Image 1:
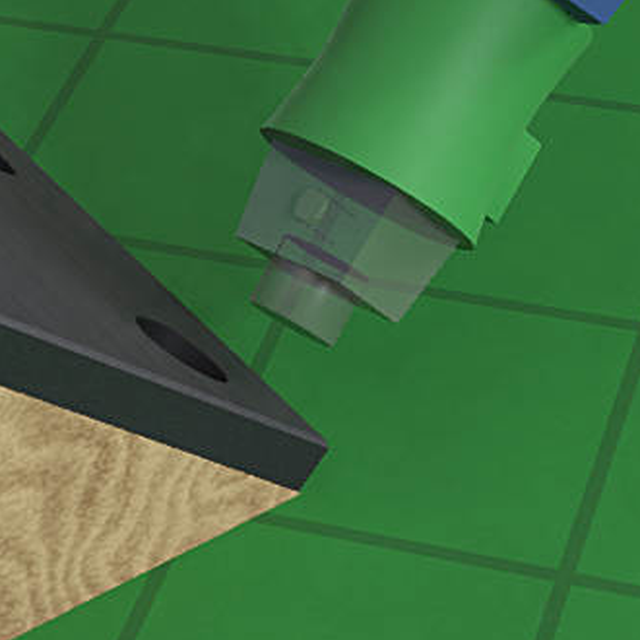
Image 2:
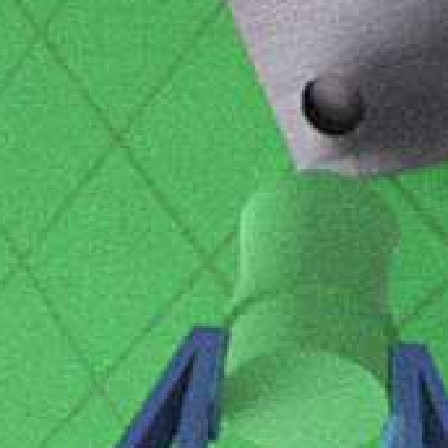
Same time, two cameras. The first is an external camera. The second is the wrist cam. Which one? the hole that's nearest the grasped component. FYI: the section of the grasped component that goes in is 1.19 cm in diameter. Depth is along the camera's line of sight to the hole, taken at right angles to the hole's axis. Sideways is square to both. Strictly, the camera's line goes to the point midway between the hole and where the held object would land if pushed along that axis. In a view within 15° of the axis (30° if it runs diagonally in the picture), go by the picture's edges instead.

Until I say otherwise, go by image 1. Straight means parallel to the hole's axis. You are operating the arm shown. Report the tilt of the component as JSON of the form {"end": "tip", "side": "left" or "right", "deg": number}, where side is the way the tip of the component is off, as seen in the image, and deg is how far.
{"end": "tip", "side": "right", "deg": 5}
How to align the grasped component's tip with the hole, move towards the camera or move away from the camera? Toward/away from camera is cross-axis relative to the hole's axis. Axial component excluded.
towards
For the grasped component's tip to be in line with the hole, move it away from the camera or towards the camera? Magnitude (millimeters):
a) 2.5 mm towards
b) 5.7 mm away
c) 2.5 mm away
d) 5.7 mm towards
d
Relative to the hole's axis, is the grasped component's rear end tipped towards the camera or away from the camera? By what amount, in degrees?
14° away
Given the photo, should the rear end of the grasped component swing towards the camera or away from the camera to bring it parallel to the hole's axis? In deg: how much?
14° towards
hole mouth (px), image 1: (182, 349)
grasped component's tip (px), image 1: (289, 324)
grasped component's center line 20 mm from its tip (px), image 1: (370, 183)
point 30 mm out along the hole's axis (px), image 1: (321, 144)
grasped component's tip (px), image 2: (323, 177)
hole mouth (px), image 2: (332, 107)
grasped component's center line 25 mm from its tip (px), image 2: (316, 256)
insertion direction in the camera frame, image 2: [0.33, -0.68, 0.66]
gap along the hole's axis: 9.0 mm
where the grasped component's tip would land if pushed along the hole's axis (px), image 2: (336, 154)
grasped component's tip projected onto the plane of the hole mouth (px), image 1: (249, 383)
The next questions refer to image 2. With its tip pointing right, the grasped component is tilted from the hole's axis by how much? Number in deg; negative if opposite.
-14
